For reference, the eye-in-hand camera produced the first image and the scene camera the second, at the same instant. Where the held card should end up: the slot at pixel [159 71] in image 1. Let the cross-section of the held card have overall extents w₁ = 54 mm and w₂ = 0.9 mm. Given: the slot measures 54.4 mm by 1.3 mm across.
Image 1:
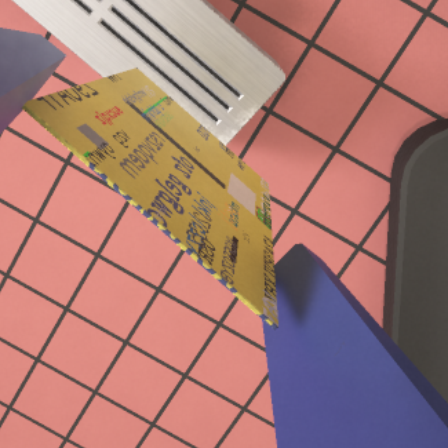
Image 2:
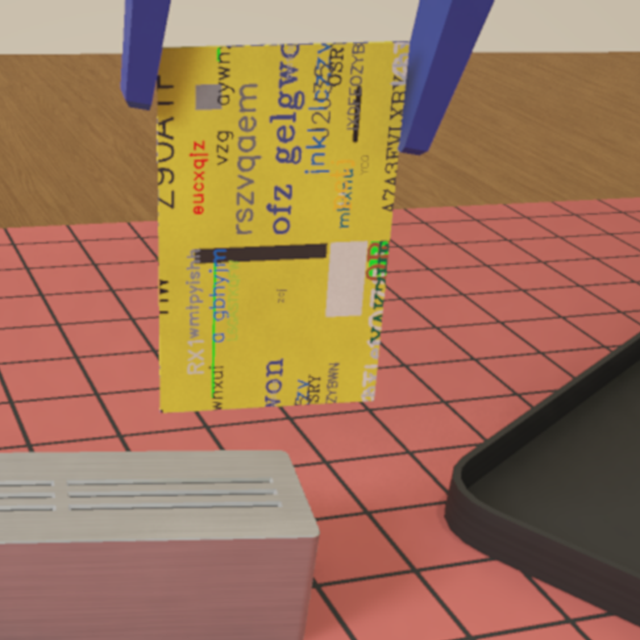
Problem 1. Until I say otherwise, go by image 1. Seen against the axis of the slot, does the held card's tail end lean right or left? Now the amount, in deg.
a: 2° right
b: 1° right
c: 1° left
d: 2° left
d

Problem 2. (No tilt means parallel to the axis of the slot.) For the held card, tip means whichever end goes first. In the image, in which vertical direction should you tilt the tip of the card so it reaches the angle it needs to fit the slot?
Up

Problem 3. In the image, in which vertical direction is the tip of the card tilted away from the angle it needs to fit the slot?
Down

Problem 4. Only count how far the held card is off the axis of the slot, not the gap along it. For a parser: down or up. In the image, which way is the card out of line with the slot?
down

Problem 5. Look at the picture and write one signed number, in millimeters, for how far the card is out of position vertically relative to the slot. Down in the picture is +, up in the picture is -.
+13.2 mm
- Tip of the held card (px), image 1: (201, 126)
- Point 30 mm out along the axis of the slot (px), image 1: (146, 83)
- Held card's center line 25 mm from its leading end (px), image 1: (192, 142)
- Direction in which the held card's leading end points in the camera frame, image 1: [0.14, -0.17, 0.98]
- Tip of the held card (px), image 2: (267, 406)
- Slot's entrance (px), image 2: (176, 505)
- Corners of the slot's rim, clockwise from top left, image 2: (74, 505), (274, 502), (275, 505), (75, 508)
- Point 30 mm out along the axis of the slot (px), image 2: (183, 403)
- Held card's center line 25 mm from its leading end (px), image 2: (272, 313)
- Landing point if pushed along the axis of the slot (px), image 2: (256, 502)
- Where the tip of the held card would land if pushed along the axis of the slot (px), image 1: (206, 109)

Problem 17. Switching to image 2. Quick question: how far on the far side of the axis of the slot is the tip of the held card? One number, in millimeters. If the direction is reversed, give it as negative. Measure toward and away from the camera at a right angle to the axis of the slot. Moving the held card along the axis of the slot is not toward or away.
5.1
